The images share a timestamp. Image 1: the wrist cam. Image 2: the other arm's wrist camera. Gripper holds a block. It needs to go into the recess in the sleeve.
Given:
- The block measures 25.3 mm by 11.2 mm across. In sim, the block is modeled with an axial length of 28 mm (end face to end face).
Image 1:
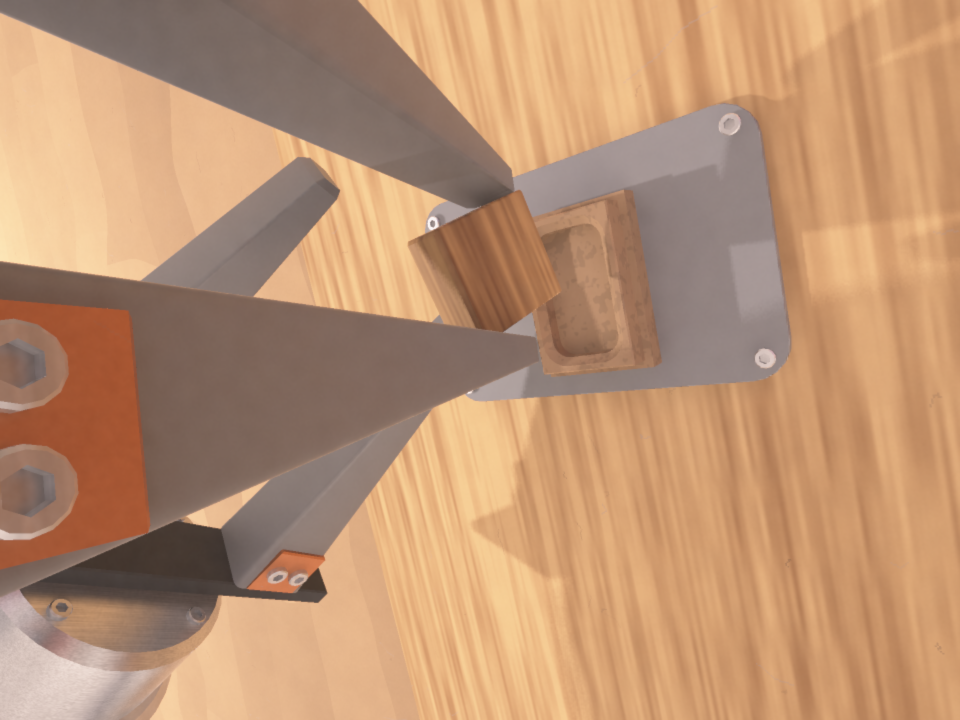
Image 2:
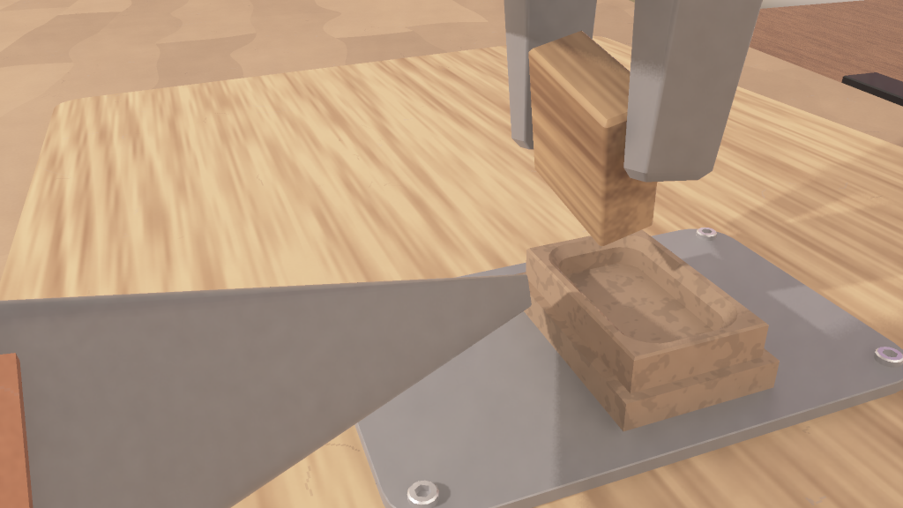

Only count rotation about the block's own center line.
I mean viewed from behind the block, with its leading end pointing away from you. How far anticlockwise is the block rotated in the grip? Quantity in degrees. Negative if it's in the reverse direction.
-5
